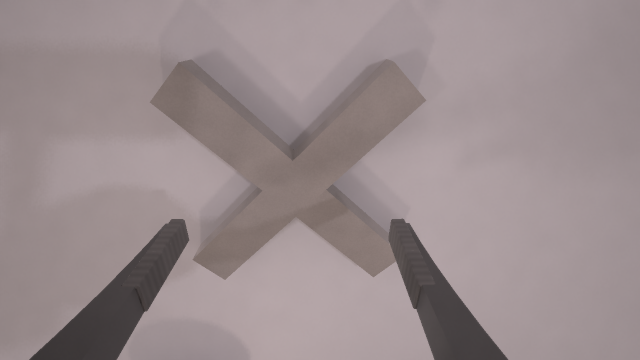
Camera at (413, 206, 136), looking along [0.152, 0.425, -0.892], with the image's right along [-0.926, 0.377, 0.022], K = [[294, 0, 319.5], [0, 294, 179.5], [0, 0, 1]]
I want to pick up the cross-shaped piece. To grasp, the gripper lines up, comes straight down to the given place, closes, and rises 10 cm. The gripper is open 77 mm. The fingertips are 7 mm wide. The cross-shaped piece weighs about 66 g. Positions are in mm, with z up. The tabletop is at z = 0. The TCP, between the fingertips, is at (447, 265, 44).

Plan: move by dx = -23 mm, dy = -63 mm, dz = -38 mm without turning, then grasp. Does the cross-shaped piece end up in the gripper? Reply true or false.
false
